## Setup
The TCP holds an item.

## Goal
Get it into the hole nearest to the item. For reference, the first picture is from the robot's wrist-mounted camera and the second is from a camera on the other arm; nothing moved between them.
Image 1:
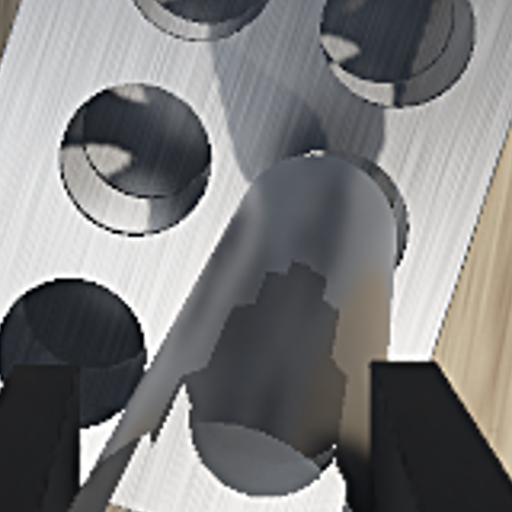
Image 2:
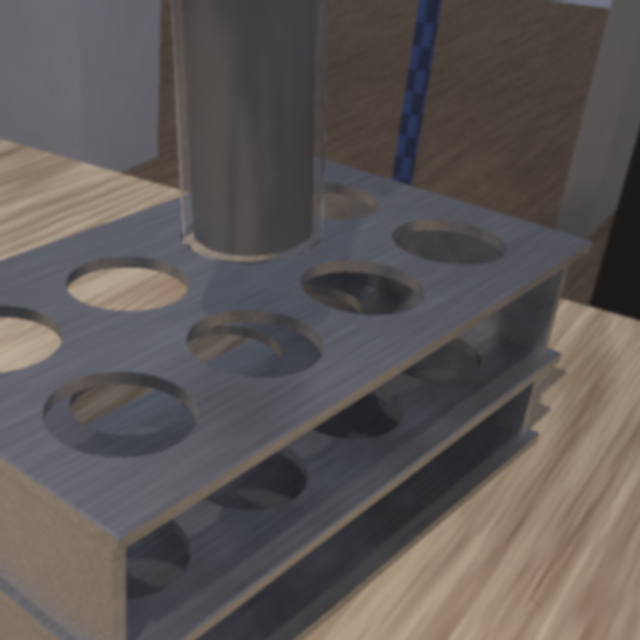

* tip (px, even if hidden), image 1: (315, 234)
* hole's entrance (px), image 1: (331, 226)
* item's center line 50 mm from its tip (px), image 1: (291, 315)
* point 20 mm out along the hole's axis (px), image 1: (335, 253)
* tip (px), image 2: (252, 239)
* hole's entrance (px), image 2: (255, 341)
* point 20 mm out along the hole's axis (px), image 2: (262, 252)
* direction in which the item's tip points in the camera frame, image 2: [0.06, 0.87, 0.48]
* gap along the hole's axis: 20.6 mm
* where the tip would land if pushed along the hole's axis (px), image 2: (245, 330)
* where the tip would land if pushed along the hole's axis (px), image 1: (312, 208)

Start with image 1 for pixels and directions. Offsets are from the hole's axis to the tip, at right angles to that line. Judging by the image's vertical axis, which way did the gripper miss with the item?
Up

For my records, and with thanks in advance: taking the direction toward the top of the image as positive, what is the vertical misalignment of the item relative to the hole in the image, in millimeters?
+3.4 mm

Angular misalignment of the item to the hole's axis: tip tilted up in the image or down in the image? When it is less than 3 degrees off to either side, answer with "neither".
neither

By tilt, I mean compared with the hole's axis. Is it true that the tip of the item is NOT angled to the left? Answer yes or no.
yes

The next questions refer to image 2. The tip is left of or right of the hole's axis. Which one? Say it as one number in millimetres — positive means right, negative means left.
-2.1

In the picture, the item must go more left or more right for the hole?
More right

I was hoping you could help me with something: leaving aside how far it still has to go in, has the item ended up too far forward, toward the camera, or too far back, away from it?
back
